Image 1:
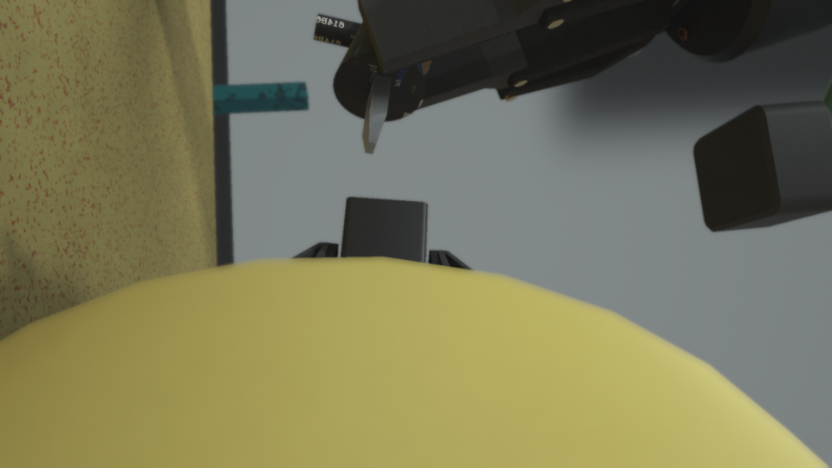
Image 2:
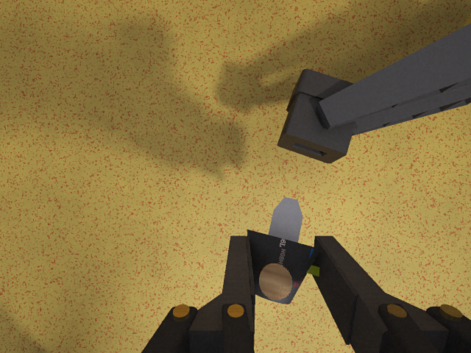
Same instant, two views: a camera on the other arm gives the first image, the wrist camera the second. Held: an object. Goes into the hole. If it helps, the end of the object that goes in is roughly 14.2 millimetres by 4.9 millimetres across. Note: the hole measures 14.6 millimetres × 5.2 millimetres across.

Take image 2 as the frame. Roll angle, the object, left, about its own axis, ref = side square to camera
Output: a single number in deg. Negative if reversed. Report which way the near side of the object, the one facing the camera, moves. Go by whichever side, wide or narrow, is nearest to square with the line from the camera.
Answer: -3

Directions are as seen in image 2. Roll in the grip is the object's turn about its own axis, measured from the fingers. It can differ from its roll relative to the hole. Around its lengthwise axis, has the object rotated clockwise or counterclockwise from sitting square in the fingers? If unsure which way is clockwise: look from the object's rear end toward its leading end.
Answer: counterclockwise

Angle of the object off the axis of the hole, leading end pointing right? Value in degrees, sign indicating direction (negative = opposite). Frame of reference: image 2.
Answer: -6

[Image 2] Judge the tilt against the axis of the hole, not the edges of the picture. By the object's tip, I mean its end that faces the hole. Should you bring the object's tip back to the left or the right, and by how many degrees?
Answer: The right, 6°

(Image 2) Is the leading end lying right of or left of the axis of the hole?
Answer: left

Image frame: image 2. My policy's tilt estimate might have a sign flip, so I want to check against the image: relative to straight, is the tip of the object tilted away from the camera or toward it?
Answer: The tip is tilted away from the camera.

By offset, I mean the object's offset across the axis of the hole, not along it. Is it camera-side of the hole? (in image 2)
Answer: No.

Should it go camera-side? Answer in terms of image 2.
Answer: Yes.

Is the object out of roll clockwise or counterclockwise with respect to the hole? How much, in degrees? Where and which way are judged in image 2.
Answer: counterclockwise, 9 degrees
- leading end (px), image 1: (370, 148)
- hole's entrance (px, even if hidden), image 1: (385, 227)
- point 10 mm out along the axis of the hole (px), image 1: (387, 195)
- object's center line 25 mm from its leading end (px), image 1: (381, 76)
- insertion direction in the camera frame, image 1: [-0.04, 0.88, -0.47]
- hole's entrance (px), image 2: (308, 149)
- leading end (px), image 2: (290, 198)
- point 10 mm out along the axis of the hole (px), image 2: (302, 168)
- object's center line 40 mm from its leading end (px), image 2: (273, 281)
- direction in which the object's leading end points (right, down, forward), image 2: [0.25, -0.95, 0.21]
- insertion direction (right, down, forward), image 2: [0.34, -0.93, 0.15]
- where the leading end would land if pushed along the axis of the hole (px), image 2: (305, 153)
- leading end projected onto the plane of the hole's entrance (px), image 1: (364, 225)
